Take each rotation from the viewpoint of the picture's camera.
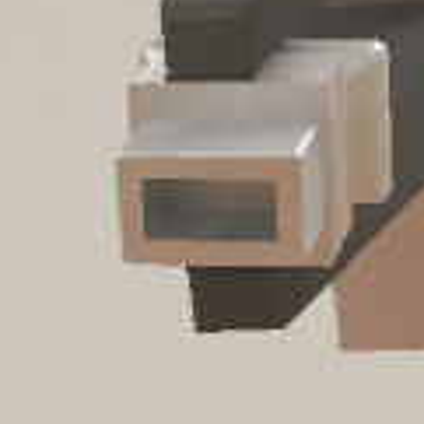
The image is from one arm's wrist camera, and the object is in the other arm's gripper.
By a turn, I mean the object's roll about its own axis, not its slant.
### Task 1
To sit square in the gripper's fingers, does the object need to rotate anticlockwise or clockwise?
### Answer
anticlockwise
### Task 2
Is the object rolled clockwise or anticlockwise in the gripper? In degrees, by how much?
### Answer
clockwise, 3 degrees
